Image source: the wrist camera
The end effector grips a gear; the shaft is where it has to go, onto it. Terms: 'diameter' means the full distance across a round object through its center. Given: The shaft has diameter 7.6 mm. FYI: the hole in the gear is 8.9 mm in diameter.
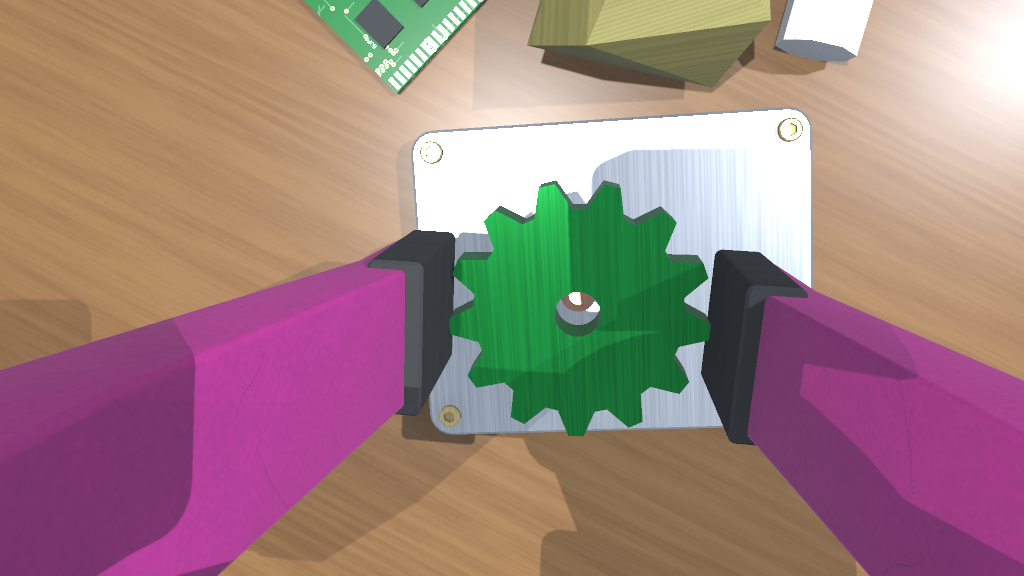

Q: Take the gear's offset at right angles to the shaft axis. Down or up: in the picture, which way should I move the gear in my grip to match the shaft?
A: up

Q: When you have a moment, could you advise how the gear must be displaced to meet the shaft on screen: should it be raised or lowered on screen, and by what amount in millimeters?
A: Raised, 0.7 mm

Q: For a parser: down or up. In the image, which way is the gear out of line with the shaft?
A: down

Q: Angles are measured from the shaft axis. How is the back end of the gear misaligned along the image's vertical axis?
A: Tilted down

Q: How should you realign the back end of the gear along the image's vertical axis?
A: Tilt it up

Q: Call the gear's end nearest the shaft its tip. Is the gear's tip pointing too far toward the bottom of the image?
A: No
